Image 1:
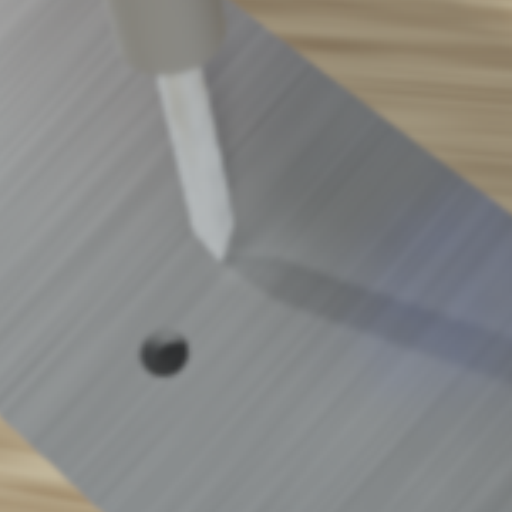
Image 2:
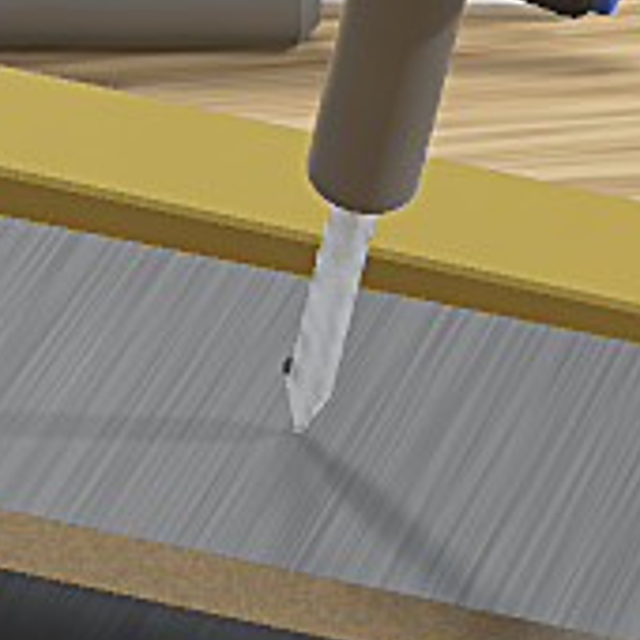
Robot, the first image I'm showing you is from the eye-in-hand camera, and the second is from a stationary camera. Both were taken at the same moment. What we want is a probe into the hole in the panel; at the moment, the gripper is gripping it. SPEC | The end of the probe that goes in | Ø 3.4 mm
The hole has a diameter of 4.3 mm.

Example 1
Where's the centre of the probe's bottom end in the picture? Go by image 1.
[220, 257]
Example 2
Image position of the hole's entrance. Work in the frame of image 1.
[164, 353]
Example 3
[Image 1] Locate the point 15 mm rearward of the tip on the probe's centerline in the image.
[197, 150]
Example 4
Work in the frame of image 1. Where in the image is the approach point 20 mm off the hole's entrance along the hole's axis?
[108, 299]
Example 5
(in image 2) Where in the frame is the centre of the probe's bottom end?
[298, 430]
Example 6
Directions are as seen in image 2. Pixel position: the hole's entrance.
[309, 369]
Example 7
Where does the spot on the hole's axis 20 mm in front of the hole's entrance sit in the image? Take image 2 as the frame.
[324, 137]
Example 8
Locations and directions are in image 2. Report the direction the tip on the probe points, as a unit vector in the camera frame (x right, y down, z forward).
[-0.16, 0.63, 0.76]
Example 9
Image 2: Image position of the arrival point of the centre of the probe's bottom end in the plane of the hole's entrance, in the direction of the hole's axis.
[298, 433]
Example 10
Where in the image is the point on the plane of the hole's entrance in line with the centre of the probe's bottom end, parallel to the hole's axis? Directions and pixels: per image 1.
[221, 257]
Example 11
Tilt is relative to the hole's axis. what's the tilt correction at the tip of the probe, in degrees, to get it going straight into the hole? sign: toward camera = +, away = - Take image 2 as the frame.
+19°
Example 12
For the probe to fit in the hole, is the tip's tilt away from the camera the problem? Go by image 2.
Yes
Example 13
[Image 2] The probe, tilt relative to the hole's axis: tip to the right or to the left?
left
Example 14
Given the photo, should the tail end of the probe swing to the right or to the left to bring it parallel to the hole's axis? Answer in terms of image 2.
left
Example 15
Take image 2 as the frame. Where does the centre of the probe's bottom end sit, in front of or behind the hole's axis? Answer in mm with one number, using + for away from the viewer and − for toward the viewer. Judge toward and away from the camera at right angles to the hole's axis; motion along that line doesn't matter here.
-9
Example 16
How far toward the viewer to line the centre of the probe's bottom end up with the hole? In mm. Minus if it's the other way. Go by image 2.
-9
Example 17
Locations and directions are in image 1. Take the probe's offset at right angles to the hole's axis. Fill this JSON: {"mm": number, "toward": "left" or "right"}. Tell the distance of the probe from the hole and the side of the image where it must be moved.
{"mm": 5, "toward": "left"}
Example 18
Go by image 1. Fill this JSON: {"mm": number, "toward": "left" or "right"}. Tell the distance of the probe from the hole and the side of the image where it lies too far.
{"mm": 5, "toward": "right"}
